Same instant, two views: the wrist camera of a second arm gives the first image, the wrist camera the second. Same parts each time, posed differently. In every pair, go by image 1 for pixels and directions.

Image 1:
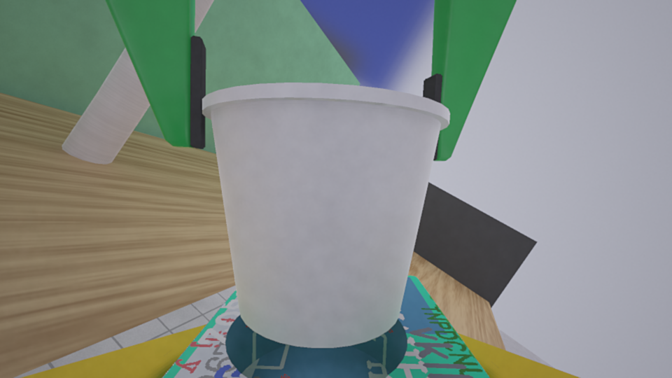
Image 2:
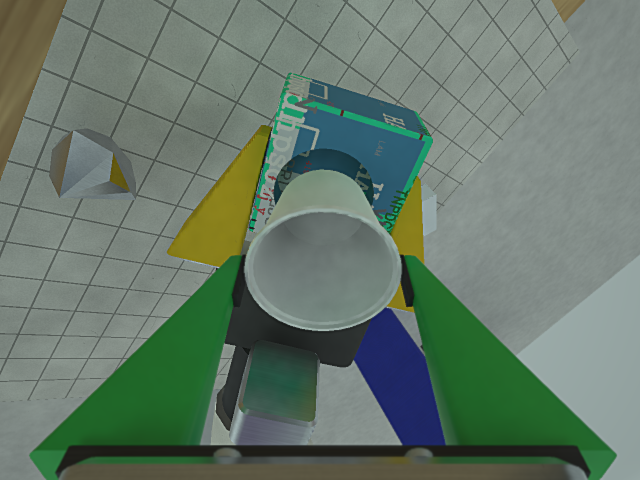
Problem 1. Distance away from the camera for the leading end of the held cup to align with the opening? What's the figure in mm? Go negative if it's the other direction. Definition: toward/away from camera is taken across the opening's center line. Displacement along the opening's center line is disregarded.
2

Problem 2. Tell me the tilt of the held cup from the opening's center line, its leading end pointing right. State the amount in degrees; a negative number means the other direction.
0

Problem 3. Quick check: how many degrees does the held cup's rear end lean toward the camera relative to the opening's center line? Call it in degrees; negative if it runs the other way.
0
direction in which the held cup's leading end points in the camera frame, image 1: [-0.04, 1.00, 0.07]

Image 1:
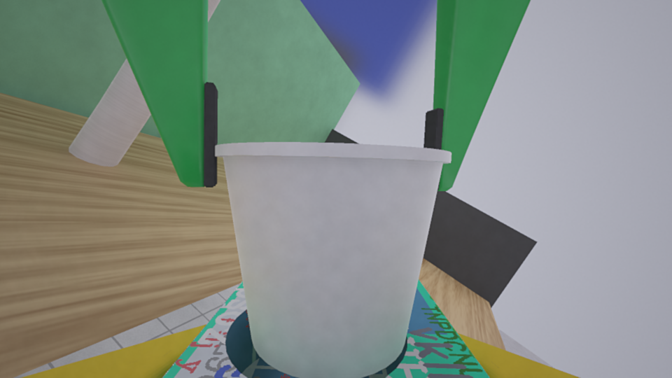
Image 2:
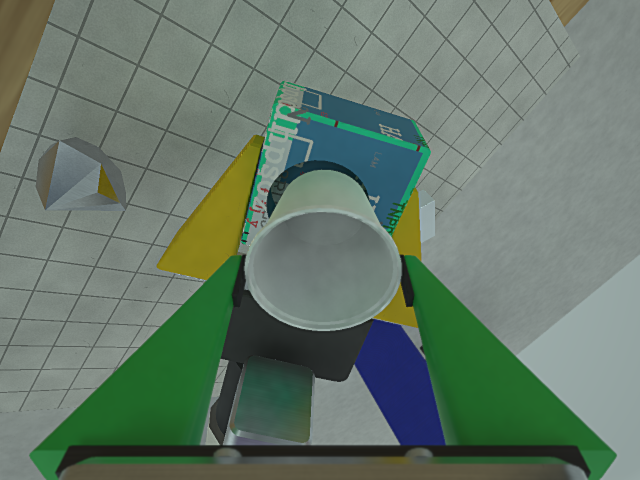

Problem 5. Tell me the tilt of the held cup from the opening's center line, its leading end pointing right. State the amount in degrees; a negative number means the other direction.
0

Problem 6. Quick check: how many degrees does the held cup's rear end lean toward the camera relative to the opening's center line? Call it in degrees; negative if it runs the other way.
0
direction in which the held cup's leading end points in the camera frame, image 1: [-0.03, 1.00, 0.08]

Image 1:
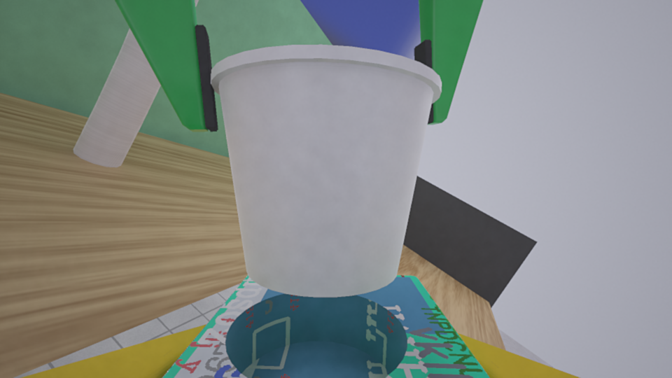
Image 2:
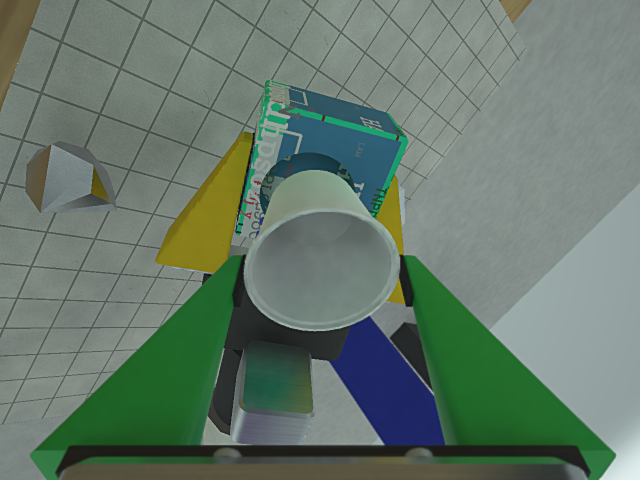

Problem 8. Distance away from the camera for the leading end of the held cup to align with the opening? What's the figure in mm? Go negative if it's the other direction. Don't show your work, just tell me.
-2

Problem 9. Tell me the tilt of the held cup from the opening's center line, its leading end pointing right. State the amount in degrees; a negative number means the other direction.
0

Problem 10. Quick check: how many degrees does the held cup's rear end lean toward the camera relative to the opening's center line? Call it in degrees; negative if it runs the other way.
0
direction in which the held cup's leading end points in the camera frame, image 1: [-0.03, 1.00, 0.07]
